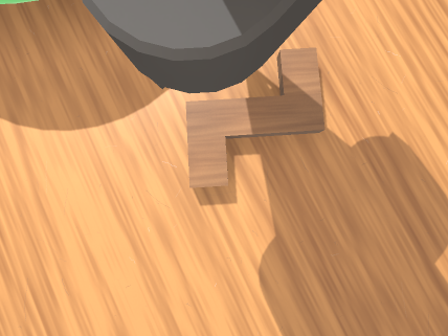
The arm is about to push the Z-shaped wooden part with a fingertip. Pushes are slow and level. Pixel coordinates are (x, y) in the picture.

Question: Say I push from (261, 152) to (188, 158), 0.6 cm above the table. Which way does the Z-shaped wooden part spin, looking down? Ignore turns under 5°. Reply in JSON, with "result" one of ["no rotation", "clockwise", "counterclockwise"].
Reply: {"result": "clockwise"}
